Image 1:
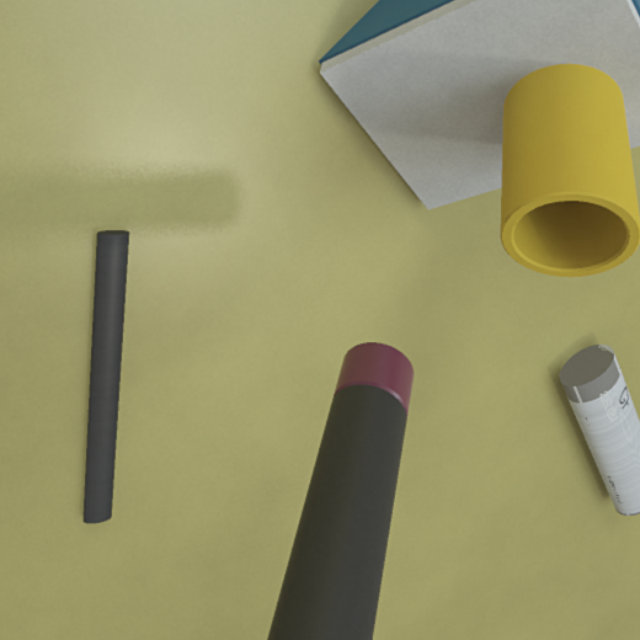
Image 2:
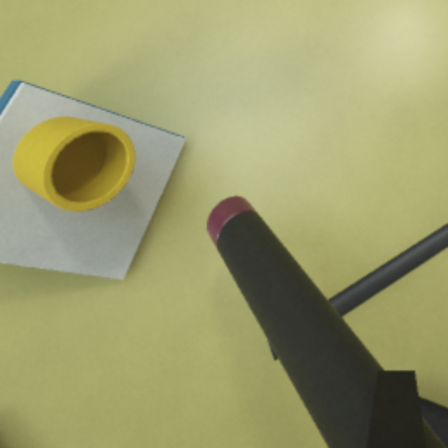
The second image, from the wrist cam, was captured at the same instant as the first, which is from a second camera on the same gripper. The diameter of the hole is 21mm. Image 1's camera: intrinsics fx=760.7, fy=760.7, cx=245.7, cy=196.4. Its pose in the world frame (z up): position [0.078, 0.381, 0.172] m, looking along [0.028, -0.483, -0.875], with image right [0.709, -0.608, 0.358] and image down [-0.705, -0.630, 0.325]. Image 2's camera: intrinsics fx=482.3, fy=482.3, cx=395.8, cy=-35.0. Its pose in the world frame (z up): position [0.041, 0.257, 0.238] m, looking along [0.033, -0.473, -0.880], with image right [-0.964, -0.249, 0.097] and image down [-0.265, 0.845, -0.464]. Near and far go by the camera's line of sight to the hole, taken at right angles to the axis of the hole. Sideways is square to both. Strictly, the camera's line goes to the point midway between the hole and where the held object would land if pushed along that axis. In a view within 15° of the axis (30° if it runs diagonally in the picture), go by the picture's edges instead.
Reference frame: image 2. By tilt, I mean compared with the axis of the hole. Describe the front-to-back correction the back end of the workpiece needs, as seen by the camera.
Leaning away from the camera

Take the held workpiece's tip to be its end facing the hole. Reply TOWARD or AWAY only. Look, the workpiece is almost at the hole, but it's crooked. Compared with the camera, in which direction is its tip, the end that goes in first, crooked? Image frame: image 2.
AWAY

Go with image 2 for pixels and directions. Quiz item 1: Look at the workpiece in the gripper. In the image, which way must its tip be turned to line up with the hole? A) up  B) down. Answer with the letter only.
B

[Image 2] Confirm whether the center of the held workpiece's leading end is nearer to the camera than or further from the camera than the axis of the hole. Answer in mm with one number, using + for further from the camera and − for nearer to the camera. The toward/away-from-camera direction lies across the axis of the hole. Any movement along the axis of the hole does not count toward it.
+39.1

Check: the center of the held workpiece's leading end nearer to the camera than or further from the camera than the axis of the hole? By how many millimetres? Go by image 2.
Further, 39.1 mm
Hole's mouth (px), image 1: [568, 238]
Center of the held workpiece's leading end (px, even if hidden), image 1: [378, 366]
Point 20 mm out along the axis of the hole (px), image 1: [573, 320]
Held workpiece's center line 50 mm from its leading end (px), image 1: [330, 589]
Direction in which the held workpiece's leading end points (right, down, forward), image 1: [0.29, -0.51, 0.81]
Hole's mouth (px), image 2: [91, 166]
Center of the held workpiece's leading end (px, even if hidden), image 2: [229, 217]
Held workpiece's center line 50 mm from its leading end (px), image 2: [289, 306]
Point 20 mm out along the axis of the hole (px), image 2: [114, 174]
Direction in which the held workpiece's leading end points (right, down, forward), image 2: [-0.58, -0.01, 0.82]
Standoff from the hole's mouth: 24.8 mm
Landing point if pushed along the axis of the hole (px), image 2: [194, 204]
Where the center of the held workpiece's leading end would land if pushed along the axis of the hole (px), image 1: [391, 272]
